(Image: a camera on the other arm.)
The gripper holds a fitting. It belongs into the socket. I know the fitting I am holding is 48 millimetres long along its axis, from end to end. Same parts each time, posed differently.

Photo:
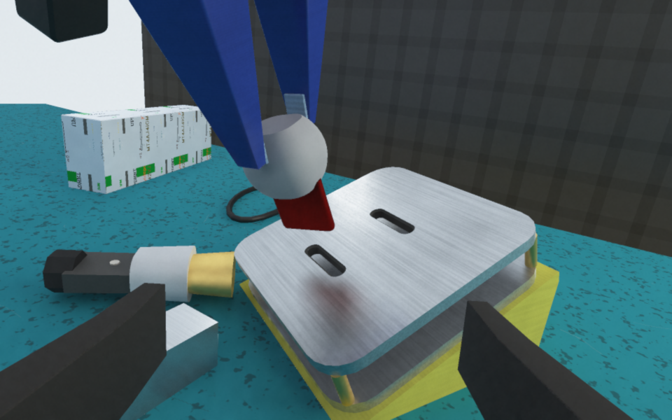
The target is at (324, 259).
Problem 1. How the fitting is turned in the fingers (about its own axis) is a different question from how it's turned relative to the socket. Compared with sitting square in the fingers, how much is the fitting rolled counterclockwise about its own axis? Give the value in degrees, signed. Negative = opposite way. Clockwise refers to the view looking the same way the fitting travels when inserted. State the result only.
0
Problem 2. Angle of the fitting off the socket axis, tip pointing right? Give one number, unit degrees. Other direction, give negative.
0
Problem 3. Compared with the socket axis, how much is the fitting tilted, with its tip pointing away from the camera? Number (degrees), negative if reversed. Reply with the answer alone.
0
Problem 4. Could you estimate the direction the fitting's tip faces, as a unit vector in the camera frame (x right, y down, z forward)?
[0.24, 0.83, 0.49]

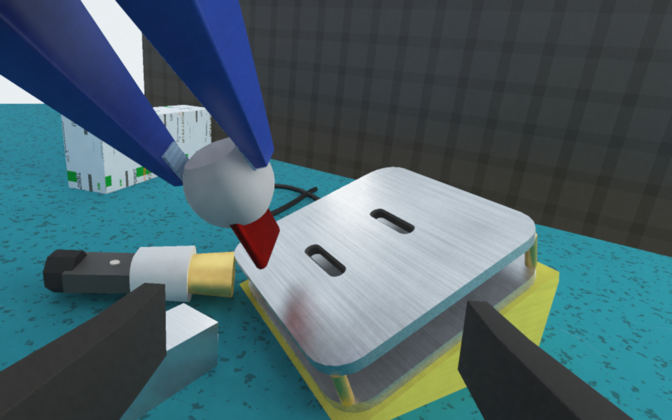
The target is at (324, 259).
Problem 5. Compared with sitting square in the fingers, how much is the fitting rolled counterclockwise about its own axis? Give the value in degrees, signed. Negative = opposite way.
6
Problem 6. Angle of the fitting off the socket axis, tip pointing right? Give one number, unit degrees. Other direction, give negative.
7
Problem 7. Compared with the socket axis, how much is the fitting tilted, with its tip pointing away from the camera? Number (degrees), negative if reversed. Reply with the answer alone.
2
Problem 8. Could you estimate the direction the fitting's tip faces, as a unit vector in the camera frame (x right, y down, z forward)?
[0.34, 0.77, 0.53]

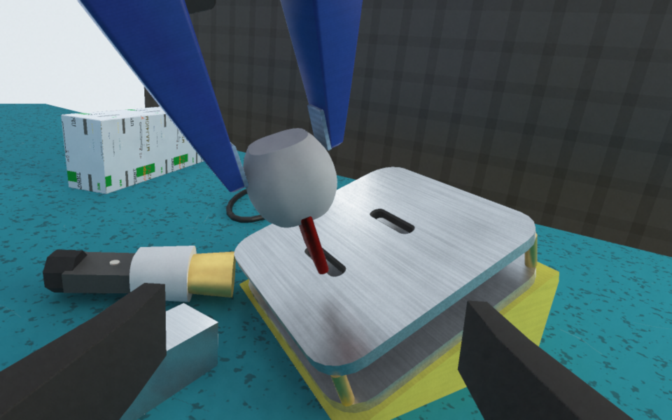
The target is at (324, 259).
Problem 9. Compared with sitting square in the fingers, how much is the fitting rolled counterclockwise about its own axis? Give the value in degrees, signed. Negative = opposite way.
-14
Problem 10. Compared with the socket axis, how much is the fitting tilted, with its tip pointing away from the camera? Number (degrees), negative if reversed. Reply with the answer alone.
-2
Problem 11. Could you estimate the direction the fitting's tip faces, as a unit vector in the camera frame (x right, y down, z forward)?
[0.25, 0.85, 0.46]
